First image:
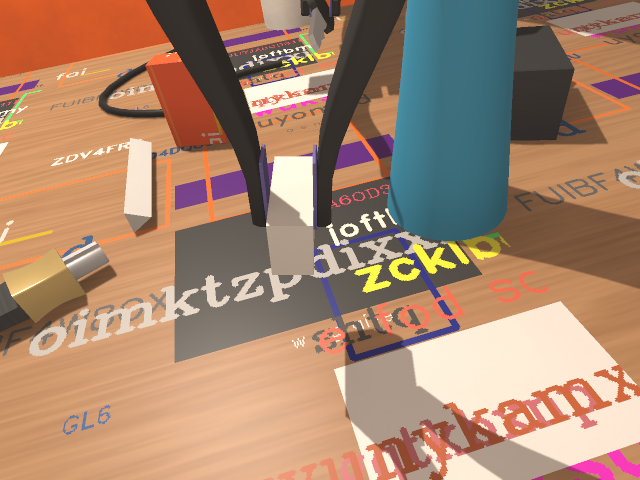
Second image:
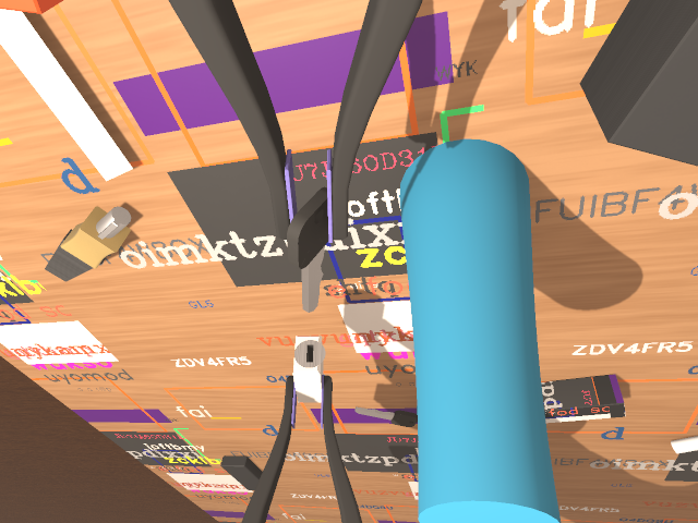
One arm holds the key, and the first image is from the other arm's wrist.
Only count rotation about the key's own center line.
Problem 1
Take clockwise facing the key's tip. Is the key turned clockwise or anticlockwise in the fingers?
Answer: anticlockwise
